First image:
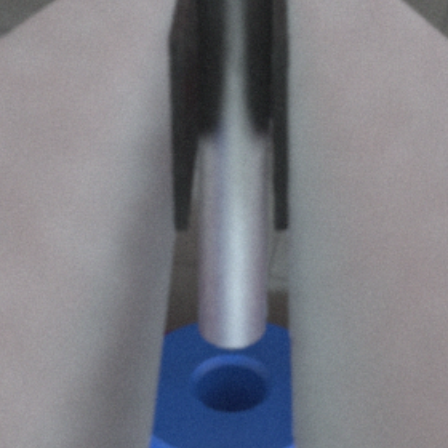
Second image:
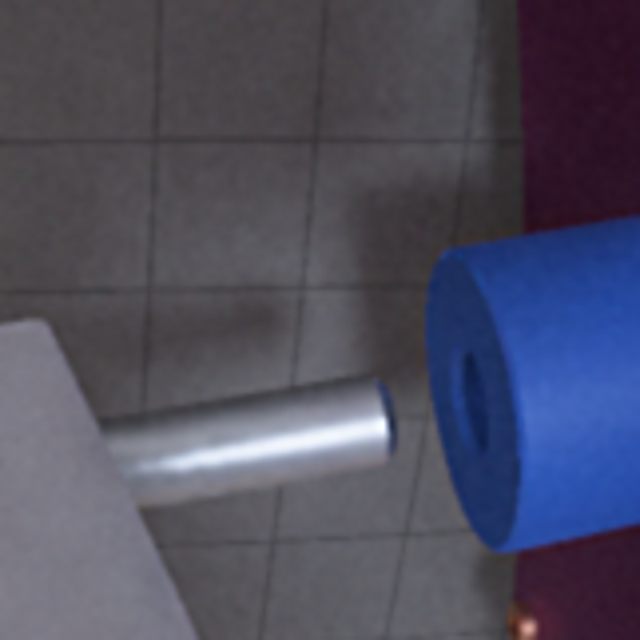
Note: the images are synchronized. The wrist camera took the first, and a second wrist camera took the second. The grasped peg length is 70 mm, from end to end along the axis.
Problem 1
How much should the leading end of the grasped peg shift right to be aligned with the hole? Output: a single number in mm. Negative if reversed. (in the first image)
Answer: 0.0
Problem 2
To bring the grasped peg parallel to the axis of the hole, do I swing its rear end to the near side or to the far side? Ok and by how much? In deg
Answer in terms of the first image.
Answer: 0°
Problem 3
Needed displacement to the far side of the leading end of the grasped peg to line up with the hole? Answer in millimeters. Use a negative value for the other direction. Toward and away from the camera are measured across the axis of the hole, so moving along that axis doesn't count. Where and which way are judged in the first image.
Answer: 0.0
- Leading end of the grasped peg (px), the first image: (232, 334)
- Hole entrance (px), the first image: (231, 382)
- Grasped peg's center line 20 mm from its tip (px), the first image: (233, 167)
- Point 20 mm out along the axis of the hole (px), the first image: (233, 222)
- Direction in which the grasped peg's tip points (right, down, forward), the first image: [-0.02, 0.94, 0.35]
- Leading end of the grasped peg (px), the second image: (389, 417)
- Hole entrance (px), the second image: (469, 402)
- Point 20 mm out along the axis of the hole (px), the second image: (207, 450)
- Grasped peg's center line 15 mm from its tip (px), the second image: (190, 453)
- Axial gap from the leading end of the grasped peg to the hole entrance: 6.3 mm
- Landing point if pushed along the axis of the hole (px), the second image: (469, 402)
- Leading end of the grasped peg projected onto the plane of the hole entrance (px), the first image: (231, 382)
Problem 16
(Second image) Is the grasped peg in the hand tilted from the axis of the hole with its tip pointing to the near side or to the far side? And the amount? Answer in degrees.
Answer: 0°
